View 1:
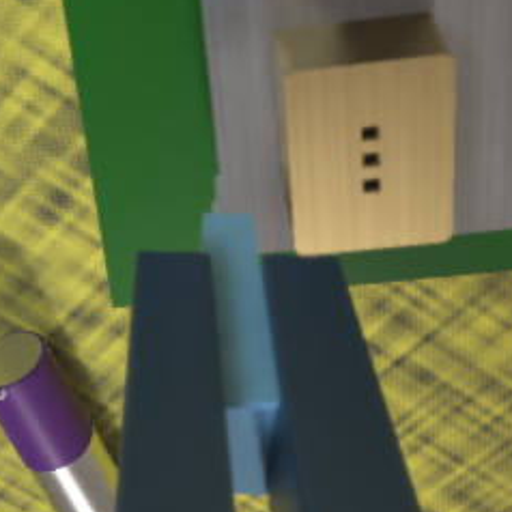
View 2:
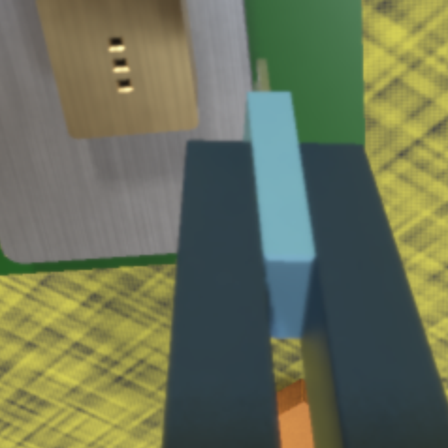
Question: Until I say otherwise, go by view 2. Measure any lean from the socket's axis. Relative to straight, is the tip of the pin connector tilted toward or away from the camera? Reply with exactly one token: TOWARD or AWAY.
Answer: AWAY
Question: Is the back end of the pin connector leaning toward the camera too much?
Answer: Yes
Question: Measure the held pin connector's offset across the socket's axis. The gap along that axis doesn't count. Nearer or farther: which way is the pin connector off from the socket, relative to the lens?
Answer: Nearer
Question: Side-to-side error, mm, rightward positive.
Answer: 12.6 mm
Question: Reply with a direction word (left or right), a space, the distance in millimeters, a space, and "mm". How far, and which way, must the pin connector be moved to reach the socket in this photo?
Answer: left 12.6 mm
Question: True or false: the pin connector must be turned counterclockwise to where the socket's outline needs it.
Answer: True
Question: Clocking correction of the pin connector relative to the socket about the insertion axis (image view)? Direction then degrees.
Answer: CCW 9 deg
